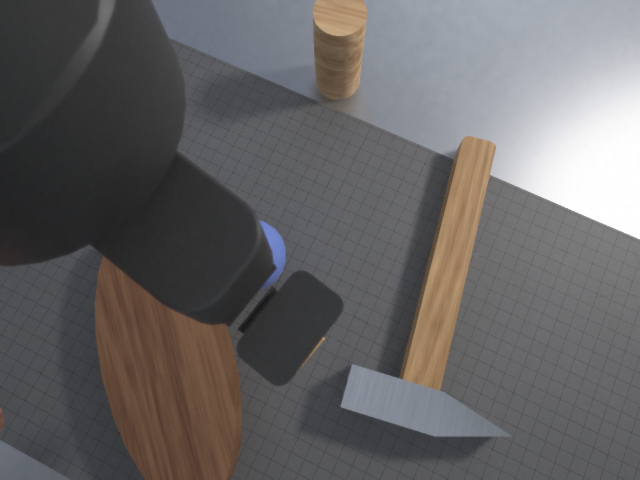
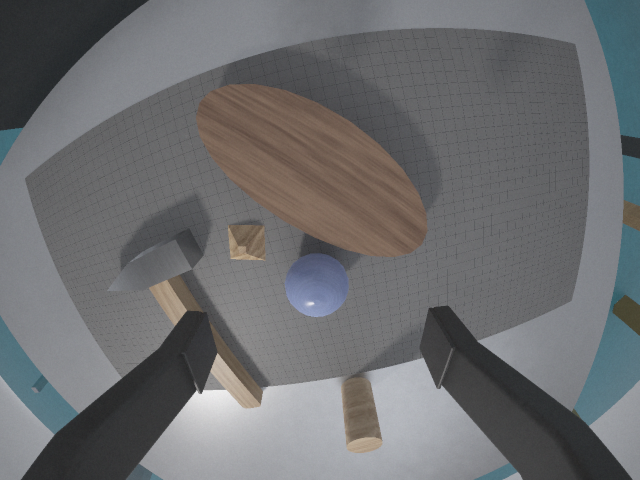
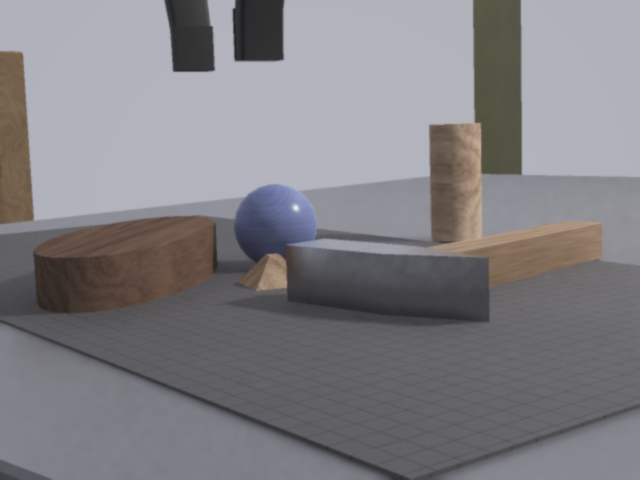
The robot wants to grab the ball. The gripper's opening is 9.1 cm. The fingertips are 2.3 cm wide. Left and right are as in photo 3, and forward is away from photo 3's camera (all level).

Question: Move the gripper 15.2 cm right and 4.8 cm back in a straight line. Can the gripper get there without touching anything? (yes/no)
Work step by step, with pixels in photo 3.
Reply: Path of the gripper's tip: (223, 66) to (522, 52)
Height above the table: 11.1 cm to 11.1 cm
Nothing is in the way.
Answer: yes
